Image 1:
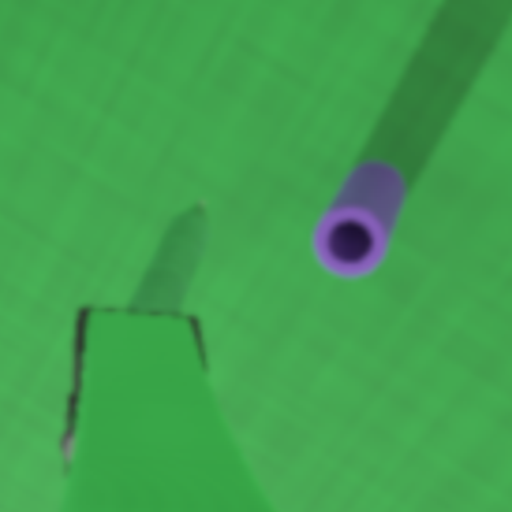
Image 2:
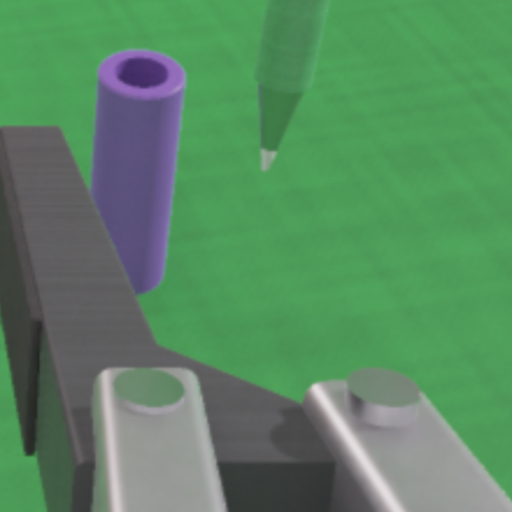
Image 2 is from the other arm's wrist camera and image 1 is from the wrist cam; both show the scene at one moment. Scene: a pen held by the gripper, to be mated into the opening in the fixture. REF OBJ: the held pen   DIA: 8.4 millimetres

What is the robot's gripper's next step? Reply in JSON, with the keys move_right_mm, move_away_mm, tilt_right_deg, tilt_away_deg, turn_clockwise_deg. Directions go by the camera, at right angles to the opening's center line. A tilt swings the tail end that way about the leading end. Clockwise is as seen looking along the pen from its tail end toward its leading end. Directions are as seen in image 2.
{"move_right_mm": -20.5, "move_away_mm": 22.1, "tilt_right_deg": -3, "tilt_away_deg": -10, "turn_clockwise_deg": 0}
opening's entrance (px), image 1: [349, 242]
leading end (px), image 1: [203, 201]
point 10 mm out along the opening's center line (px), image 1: [343, 255]
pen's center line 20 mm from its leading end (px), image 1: [183, 243]
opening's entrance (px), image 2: [141, 72]
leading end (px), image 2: [264, 169]
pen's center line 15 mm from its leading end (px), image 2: [282, 79]
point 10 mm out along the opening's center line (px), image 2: [146, 21]
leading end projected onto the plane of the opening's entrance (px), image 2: [264, 170]
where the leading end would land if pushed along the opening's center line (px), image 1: [203, 200]

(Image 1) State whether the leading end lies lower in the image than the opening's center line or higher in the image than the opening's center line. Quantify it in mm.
higher, 6.3 mm

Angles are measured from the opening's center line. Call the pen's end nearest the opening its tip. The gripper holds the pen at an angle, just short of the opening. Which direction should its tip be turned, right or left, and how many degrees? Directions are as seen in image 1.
Right, 3 degrees

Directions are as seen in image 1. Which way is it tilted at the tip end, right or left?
left
